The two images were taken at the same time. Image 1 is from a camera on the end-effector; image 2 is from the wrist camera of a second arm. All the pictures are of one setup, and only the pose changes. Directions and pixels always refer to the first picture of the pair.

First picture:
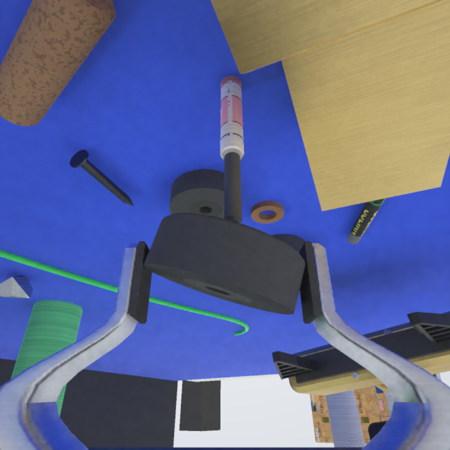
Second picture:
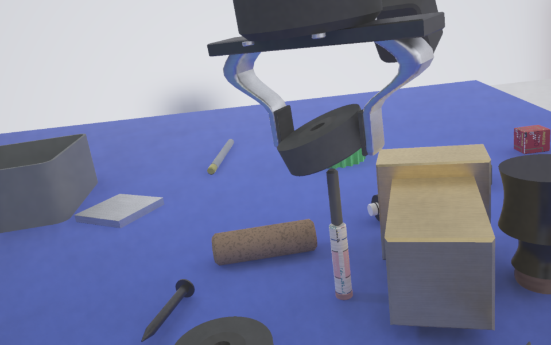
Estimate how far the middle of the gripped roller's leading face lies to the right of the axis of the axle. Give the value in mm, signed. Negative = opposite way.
-0.4
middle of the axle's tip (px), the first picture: (233, 223)

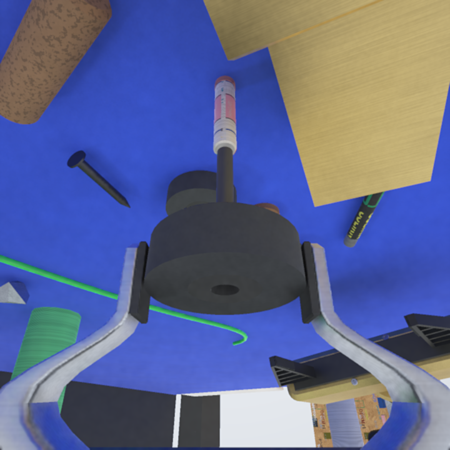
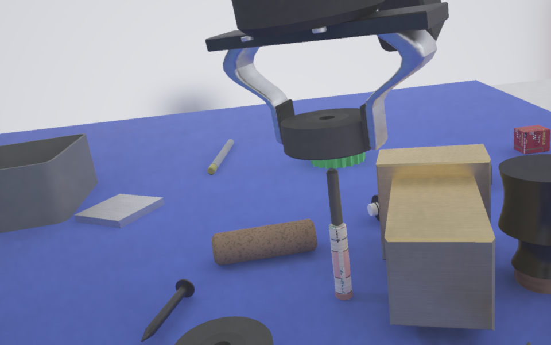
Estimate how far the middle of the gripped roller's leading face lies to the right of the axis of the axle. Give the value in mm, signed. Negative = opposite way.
0.0
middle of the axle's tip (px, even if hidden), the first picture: (225, 214)
